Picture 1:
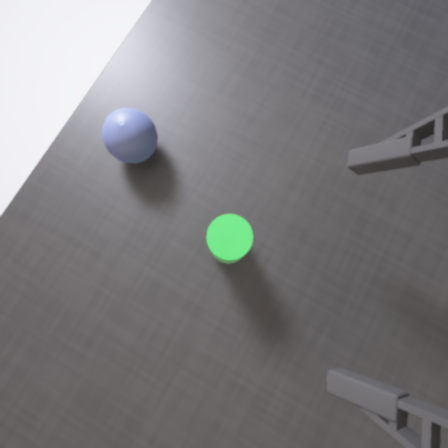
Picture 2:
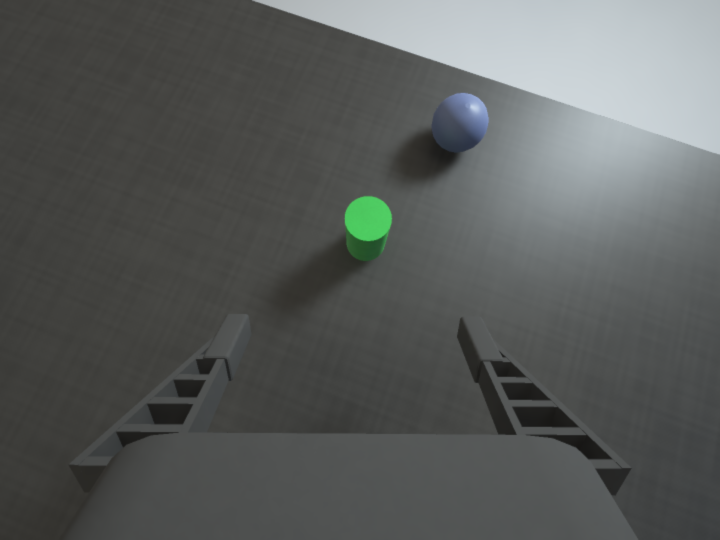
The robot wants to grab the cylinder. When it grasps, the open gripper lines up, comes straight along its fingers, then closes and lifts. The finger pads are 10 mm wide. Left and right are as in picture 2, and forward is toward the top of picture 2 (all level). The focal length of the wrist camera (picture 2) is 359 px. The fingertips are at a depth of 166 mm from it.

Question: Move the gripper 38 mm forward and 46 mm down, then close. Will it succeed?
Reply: No
